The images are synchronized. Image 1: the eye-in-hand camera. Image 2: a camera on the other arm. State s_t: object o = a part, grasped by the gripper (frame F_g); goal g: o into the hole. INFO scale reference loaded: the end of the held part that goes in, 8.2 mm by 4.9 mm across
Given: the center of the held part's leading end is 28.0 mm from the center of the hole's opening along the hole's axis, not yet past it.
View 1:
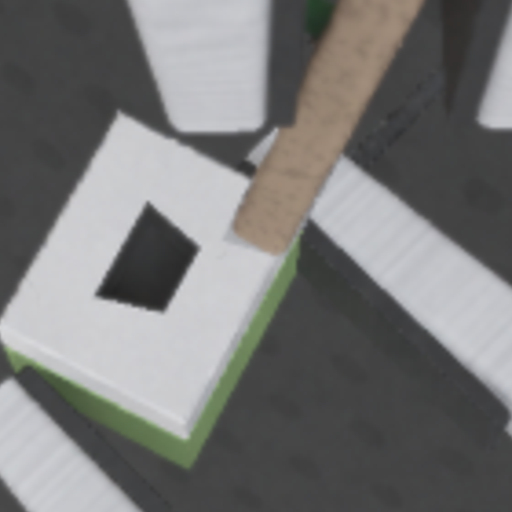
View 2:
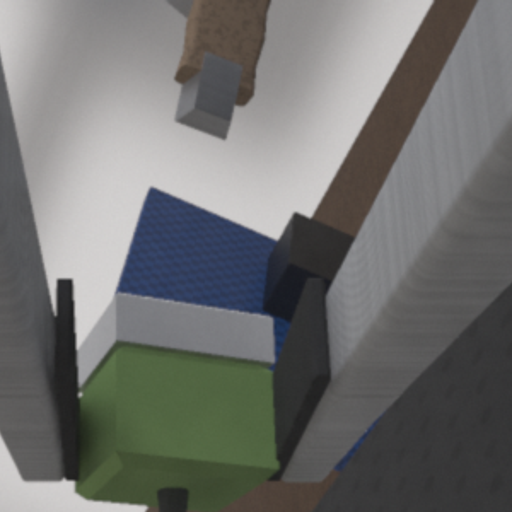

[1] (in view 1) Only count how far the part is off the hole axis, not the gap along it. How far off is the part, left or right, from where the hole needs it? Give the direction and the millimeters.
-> 10 mm right
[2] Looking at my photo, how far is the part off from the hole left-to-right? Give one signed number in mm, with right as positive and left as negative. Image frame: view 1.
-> +10 mm
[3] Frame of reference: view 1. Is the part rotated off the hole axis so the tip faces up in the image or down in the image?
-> Down
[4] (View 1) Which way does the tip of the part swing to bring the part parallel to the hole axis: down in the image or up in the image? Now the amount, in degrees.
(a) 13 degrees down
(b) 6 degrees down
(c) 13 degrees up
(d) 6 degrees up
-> d
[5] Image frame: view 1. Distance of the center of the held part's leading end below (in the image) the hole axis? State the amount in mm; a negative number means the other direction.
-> 4
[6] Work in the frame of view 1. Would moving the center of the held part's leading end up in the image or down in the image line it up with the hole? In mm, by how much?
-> Up, 4 mm
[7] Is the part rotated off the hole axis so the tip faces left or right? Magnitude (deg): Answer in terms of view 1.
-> Left, 10 degrees
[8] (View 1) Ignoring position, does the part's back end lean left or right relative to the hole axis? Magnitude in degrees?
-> Right, 10 degrees
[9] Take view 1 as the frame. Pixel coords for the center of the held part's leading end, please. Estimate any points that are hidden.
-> (272, 215)
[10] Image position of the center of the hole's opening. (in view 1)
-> (151, 264)
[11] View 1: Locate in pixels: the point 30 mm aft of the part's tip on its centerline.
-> (362, 40)
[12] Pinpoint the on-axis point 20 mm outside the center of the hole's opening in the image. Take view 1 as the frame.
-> (143, 199)
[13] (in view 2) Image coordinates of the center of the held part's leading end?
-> (206, 123)
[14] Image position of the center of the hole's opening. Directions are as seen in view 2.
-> (170, 332)
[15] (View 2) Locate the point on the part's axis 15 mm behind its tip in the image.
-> (225, 33)
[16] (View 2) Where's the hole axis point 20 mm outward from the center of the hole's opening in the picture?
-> (169, 210)
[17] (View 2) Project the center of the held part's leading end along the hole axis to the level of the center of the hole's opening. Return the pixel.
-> (210, 300)
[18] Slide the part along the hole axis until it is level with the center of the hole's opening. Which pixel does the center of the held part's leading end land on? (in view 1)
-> (267, 305)
